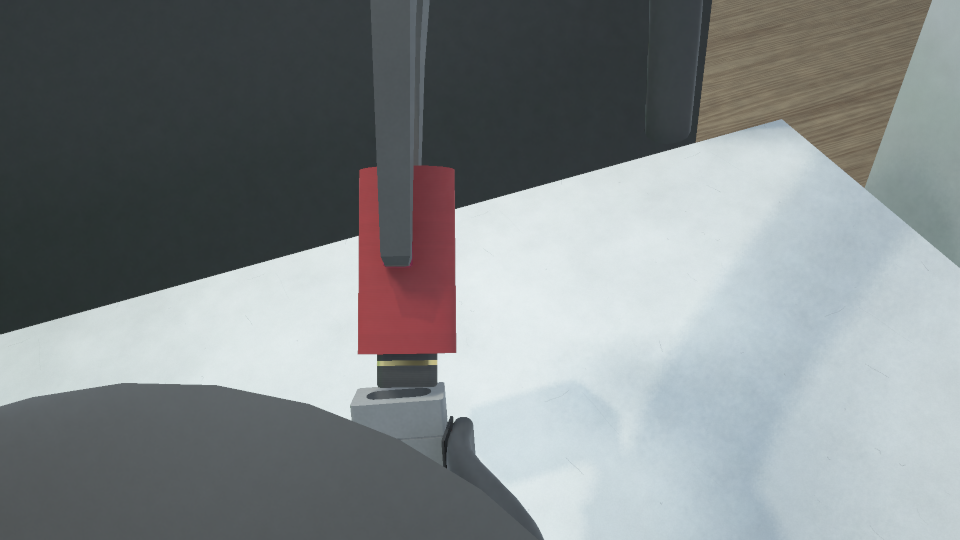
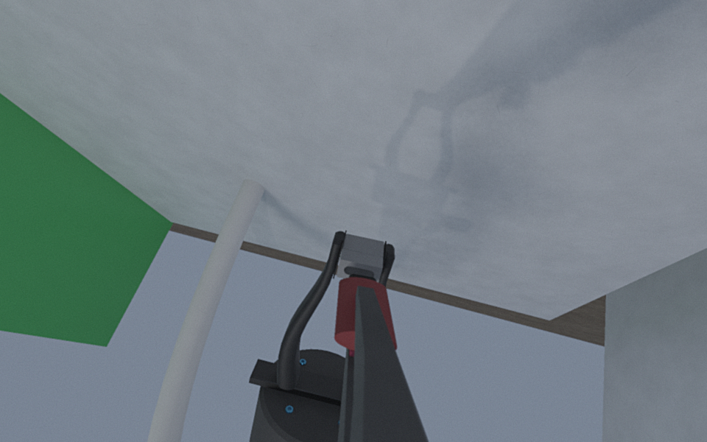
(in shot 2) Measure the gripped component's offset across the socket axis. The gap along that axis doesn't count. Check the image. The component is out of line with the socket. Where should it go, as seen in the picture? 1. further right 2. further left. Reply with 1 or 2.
2
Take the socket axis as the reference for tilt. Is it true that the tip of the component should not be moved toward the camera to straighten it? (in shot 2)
No
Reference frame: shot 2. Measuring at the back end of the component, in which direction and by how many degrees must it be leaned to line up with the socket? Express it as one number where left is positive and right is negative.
+5°
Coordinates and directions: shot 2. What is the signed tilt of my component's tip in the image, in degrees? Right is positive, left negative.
-5°
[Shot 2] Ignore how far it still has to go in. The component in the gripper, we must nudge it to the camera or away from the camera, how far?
To the camera, 2 mm.
